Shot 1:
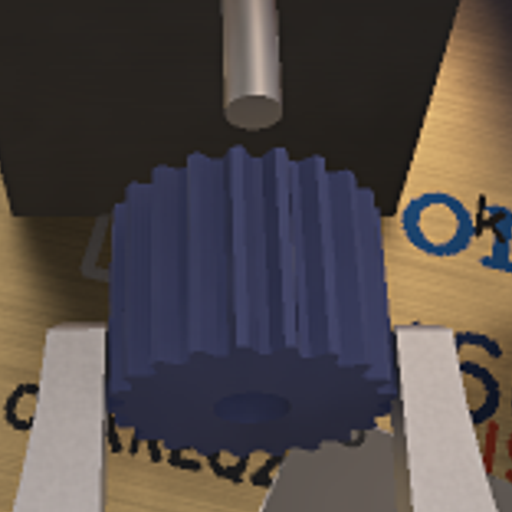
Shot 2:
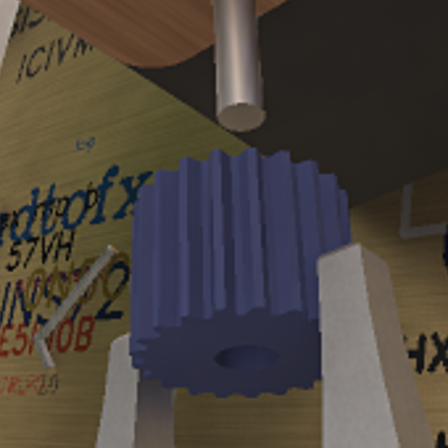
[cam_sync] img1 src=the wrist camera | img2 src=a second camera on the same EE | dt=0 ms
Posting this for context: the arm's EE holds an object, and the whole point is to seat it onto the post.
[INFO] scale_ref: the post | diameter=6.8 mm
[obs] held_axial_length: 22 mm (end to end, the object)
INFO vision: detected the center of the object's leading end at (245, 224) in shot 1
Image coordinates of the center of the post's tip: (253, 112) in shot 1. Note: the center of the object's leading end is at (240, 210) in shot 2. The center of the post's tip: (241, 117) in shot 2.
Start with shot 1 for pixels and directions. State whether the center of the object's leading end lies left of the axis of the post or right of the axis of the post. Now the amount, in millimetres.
left, 1.4 mm
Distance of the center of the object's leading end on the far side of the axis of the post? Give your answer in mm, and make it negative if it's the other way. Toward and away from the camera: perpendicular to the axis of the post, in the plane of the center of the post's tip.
0.3
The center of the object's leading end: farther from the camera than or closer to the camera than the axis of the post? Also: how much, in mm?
farther, 0.3 mm
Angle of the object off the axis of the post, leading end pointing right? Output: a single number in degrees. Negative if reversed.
0
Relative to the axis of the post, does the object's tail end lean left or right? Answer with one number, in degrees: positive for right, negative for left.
0
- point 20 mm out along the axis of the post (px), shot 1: (259, 260)
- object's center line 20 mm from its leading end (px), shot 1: (251, 390)
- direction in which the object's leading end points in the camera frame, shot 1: [0.00, -0.91, 0.43]
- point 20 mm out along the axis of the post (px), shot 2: (248, 236)
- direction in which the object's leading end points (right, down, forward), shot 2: [-0.01, -0.90, 0.43]
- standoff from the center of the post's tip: 15.2 mm
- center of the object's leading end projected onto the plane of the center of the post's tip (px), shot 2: (235, 122)
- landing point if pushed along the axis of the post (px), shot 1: (242, 114)
